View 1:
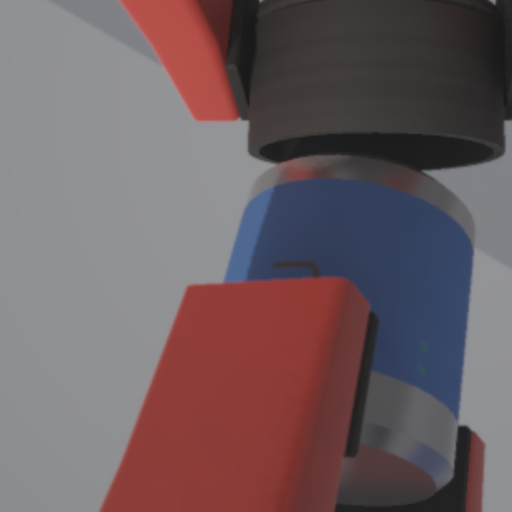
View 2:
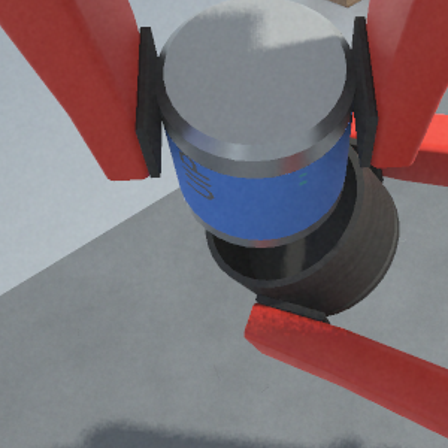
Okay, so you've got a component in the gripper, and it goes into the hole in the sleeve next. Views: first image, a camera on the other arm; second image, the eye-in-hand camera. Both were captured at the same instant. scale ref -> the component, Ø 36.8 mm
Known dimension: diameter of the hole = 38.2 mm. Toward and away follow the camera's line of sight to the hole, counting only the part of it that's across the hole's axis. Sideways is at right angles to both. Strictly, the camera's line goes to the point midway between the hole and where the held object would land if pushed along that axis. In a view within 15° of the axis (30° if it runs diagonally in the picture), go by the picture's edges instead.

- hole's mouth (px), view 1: (376, 154)
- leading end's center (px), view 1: (362, 211)
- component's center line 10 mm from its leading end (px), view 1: (352, 266)
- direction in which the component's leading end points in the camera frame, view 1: [0.14, -0.79, 0.60]
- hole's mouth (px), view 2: (281, 202)
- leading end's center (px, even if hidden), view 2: (262, 176)
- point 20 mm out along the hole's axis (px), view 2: (237, 163)
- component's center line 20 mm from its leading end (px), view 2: (259, 128)
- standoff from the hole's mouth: 9 mm
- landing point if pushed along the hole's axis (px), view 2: (281, 193)
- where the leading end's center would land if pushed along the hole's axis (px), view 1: (363, 155)

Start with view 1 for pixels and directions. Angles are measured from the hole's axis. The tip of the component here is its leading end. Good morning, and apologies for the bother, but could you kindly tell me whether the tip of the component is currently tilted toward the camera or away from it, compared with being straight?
Away

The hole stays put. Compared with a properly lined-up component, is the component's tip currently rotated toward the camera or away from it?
The tip is rotated 25° away from the camera.

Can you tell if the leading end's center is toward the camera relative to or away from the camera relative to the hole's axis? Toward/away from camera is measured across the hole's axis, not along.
away

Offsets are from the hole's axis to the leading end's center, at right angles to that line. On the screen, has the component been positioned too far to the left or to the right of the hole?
It has been positioned too far to the left.

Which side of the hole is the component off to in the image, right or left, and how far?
Left, 2 mm

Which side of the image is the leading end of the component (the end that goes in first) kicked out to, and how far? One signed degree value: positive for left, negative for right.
-9°

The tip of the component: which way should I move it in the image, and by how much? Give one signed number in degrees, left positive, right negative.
9°
